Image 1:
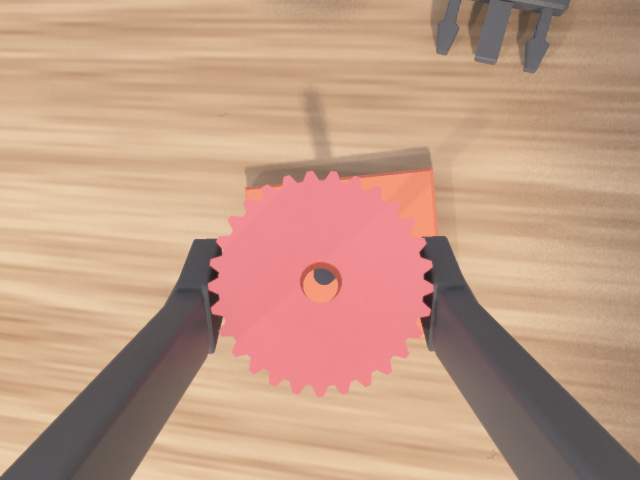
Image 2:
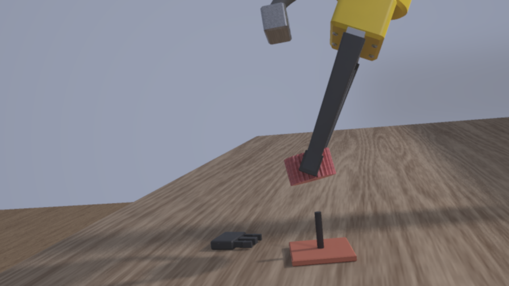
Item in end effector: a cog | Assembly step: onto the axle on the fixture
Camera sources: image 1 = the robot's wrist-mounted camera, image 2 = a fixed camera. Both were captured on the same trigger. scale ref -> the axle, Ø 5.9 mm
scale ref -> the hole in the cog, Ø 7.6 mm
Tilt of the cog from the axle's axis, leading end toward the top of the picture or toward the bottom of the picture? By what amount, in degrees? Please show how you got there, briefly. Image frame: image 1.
Leading end at (320, 285)
20 mm back along its center line: (320, 282)
If it were straight, that would be at (299, 302)
The difference has a component of 20.7 px toward the top of the picture
At about 5.31 px/mm, that's 20.7 / 5.31 = 3.9 mm
Its back end leans asin(3.9 / 20) = 11° that way, so its leading end points toward the bottom of the picture
Answer: down, 11°
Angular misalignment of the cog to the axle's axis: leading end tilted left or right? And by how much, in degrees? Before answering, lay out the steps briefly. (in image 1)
Leading end at (320, 285)
20 mm back along its center line: (320, 282)
If it were straight, that would be at (299, 302)
The difference has a component of 21.0 px right
At about 5.25 px/mm, that's 21.0 / 5.25 = 4.0 mm
Its back end leans asin(4.0 / 20) = 12° that way, so its leading end points left
Answer: left, 12°
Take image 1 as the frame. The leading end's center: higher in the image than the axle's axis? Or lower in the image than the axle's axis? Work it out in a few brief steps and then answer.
Leading end at (320, 285), axle at (323, 274)
Gap along the axis ≈ 27.5 mm
Pushed straight on, it lands at (341, 269)
Its miss has a component of 5.7 px toward the top of the picture
Scale that way ≈ 3.72 px/mm
Offset = 5.7 / 3.72 = 1.5 mm
Answer: higher
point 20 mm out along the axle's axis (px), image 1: (307, 286)
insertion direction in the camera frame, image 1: [0.20, -0.09, 0.98]
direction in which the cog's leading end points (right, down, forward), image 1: [0.00, 0.11, 0.99]
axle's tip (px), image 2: (317, 212)
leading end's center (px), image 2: (313, 179)
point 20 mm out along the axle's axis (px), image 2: (315, 189)
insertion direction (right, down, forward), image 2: [0.09, 0.99, 0.08]
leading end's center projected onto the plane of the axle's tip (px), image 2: (316, 211)
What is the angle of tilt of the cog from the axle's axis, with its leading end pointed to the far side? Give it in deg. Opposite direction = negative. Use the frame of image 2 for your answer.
-12
